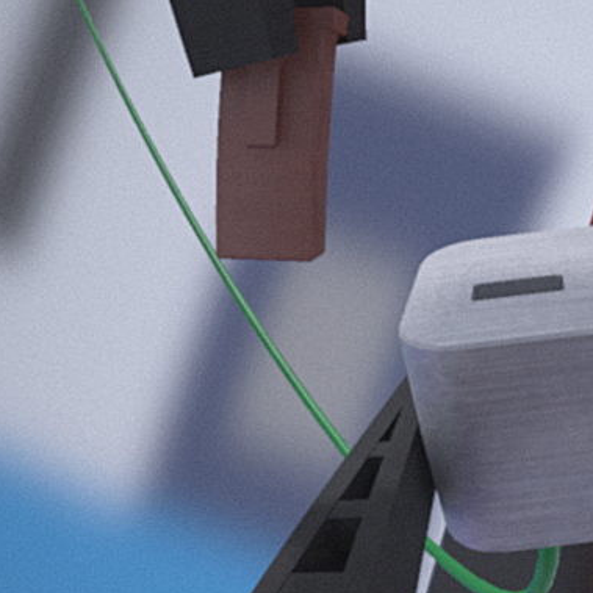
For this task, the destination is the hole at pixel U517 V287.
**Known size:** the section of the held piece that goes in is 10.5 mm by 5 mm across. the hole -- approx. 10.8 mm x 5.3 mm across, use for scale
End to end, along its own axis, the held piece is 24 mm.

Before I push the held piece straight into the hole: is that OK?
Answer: Not yet. Tilt the held piece's back end 13 degrees left and 7 degrees toward the camera, pivoting on its leading end. Shift the held piece 2.57 cm right and 0.67 cm away from the camera. Then guide it straight in.
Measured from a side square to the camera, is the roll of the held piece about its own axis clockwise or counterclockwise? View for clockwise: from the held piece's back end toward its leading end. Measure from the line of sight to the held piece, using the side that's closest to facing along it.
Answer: clockwise
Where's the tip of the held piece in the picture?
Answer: (270, 256)
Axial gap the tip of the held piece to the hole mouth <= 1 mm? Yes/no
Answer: no
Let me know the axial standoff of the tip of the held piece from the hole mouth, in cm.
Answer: 1.16
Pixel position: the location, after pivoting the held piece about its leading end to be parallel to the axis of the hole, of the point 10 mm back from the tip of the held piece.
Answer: (248, 159)
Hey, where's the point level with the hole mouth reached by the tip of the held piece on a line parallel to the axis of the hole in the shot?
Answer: (298, 359)
